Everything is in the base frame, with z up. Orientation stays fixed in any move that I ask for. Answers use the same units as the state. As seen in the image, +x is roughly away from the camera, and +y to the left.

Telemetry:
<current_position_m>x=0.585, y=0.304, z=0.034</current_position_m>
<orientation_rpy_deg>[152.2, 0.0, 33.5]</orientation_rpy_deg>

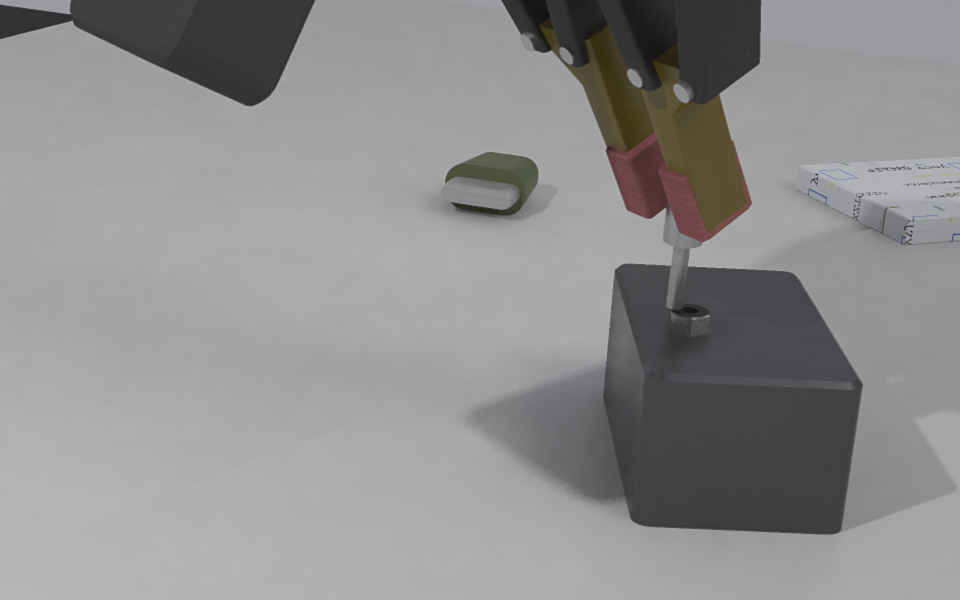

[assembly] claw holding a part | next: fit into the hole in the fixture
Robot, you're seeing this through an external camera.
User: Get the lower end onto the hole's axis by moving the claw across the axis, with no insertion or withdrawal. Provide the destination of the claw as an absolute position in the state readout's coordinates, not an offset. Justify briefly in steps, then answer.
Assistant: Now at x=0.585, y=0.304, z=0.034
Move by x=0.000, y=-0.004, z=0.000
x: 0.585 + 0.000 = 0.585
y: 0.304 - 0.004 = 0.300
z: 0.034 + 0.000 = 0.034
Answer: x=0.585, y=0.300, z=0.034
